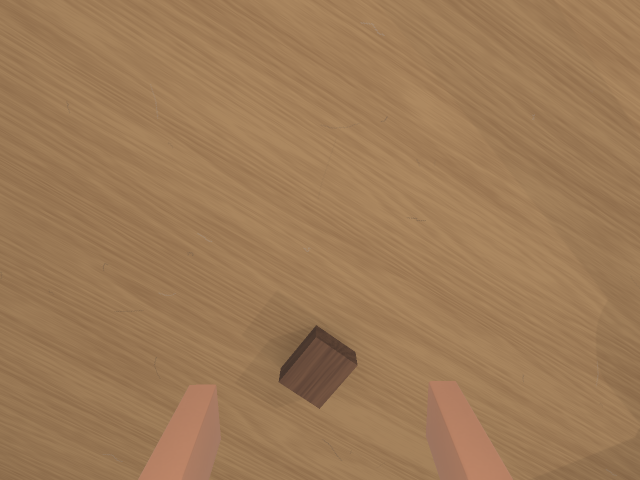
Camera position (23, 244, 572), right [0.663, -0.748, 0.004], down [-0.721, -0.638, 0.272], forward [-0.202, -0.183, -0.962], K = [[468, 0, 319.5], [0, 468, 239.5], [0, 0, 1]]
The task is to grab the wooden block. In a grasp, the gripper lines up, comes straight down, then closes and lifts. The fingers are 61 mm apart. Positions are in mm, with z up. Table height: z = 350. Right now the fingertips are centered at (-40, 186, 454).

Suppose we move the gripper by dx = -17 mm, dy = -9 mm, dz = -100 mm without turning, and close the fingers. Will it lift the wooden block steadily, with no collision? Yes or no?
No

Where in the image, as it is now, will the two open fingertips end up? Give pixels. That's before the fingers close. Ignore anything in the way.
(251, 320) and (371, 318)

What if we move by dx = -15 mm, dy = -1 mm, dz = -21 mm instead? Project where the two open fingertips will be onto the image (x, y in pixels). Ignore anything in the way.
(206, 403) and (384, 400)

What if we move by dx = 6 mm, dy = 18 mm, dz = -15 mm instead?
(194, 337) and (388, 335)

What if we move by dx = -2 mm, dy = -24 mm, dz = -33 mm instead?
(282, 397) and (447, 395)

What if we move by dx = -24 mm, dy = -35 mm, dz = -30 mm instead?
(268, 457) and (429, 454)
